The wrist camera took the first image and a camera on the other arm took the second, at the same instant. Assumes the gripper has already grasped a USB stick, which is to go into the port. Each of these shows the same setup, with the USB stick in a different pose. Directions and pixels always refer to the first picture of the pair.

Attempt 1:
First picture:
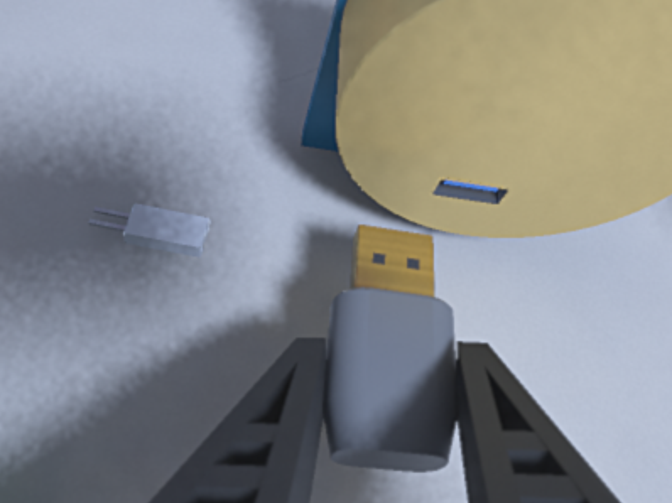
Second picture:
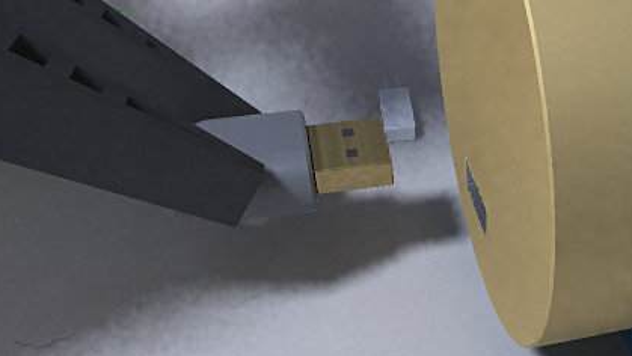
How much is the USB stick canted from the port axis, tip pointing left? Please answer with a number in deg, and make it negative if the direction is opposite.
-1
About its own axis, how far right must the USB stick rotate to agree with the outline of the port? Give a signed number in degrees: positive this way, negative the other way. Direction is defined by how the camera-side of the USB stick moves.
1
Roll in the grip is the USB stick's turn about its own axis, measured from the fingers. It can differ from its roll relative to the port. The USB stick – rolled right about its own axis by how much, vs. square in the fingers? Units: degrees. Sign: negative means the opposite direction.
14
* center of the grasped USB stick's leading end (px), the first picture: [392, 236]

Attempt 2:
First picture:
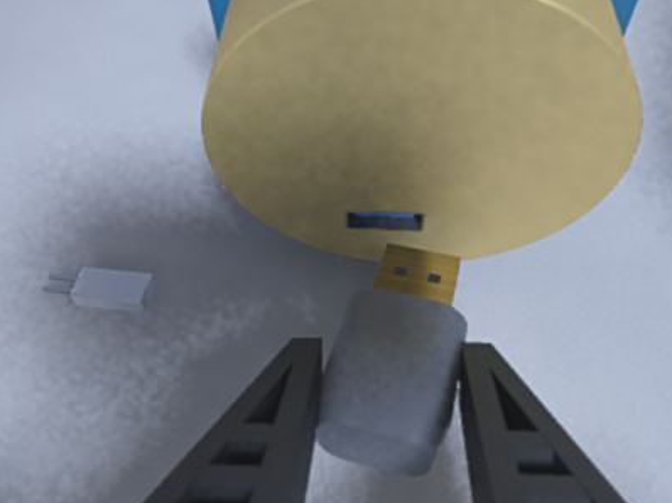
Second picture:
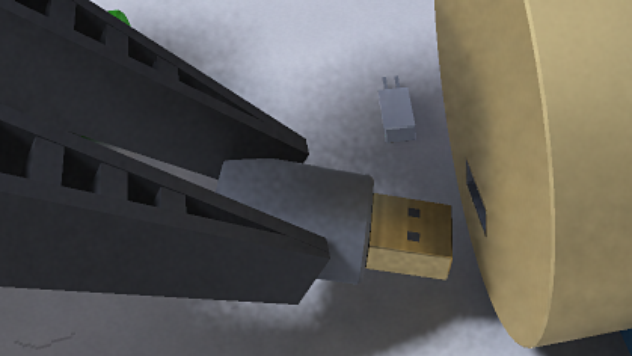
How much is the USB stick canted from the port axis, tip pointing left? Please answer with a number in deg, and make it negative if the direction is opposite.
-12
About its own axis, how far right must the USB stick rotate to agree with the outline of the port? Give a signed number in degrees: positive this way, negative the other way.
1
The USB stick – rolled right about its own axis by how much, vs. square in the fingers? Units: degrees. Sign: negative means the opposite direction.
1
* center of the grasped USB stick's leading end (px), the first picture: [423, 258]

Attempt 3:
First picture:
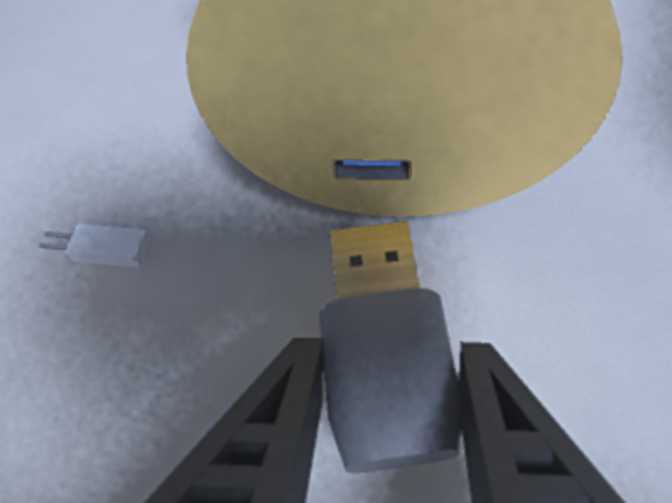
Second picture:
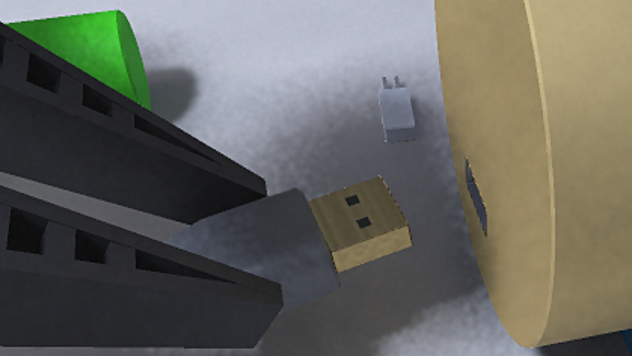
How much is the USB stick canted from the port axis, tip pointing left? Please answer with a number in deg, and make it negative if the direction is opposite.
10
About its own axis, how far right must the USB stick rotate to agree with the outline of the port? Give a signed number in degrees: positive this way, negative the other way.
0
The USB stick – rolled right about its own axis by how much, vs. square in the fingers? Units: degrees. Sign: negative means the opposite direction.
0
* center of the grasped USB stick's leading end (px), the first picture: [369, 231]

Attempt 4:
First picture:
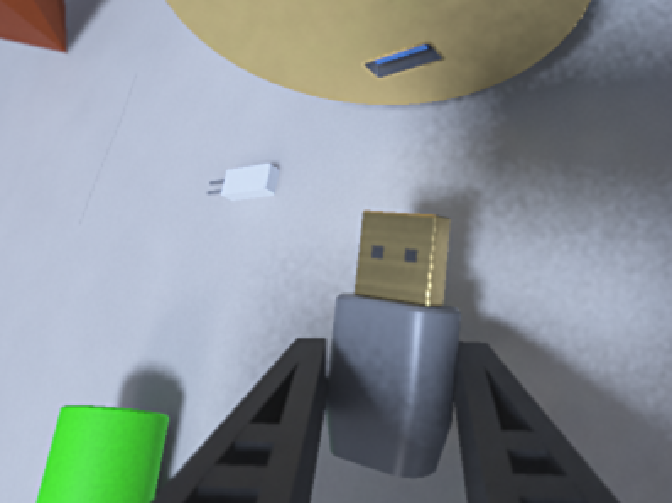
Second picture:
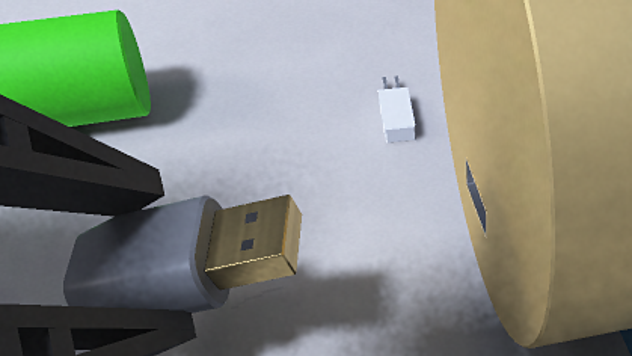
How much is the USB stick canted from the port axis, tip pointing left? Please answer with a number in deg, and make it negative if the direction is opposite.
-3
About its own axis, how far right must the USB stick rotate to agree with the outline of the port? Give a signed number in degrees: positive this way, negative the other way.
-2
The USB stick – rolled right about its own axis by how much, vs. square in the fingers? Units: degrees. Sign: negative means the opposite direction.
-30
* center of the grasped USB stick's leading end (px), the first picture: [406, 213]
